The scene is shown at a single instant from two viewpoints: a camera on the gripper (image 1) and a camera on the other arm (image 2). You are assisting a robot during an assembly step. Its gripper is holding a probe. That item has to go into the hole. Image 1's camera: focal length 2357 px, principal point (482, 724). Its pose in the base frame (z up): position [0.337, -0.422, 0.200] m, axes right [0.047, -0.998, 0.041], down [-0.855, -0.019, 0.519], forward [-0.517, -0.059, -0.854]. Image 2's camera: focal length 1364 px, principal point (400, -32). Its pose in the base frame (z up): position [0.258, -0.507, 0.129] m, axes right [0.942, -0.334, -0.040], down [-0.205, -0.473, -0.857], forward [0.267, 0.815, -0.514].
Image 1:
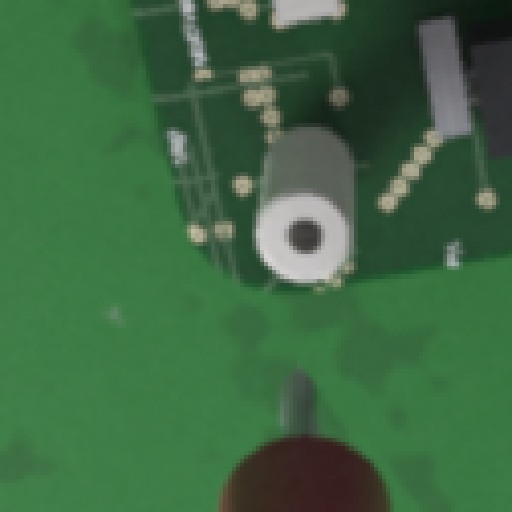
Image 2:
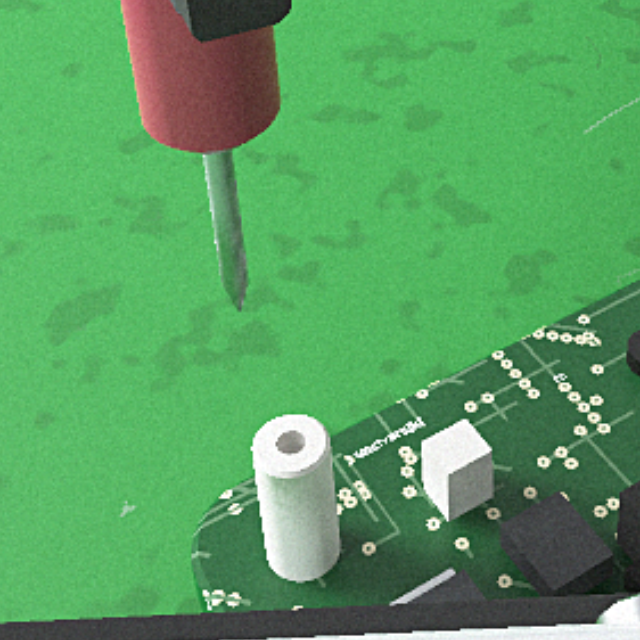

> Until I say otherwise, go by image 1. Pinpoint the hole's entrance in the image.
(305, 236)
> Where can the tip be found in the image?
(298, 368)
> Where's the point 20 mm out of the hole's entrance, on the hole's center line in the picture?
(298, 334)
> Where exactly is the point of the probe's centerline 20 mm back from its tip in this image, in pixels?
(304, 492)
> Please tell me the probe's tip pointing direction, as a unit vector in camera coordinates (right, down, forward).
[-0.09, -0.52, 0.85]
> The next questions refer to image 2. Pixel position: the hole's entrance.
(290, 442)
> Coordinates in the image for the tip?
(239, 310)
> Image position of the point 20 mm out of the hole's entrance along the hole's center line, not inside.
(272, 289)
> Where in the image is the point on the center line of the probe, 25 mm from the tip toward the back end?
(208, 88)
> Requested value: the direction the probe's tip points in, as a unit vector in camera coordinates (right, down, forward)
[0.03, 0.83, 0.55]
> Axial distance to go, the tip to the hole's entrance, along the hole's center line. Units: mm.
18.5 mm
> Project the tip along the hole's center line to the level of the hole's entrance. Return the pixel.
(259, 452)
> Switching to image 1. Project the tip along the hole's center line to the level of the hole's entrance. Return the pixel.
(304, 275)
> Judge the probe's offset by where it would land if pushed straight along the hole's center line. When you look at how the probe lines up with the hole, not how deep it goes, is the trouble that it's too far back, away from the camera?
Yes
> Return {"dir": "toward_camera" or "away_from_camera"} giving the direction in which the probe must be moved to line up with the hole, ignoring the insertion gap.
{"dir": "toward_camera"}
